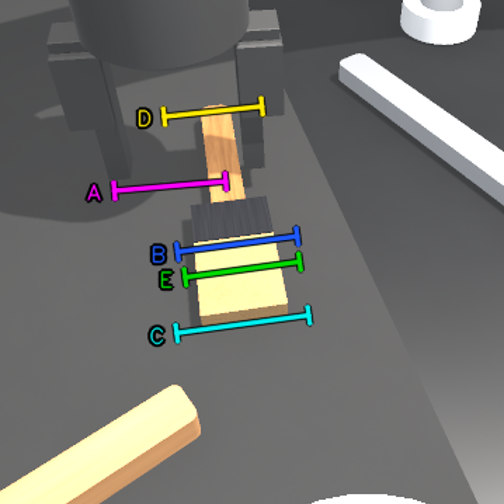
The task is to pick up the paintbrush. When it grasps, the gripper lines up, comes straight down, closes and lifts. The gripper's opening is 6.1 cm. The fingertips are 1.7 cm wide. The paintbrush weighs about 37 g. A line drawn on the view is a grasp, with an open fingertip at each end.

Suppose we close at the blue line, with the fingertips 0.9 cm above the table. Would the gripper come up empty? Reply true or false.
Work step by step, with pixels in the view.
Open fingertips: (177, 251) and (297, 236)
Way in: clear.
The fingers overlap it by 0.4 cm from their tips.
Width at the pads: 3.9 cm
Once gripped, the pads press on it head-on.
Weight: about 37 g
Center of mass: (230, 215), 2.2 cm horizontally from the middle of where it's gripped
The pads can hold that.
Answer: false
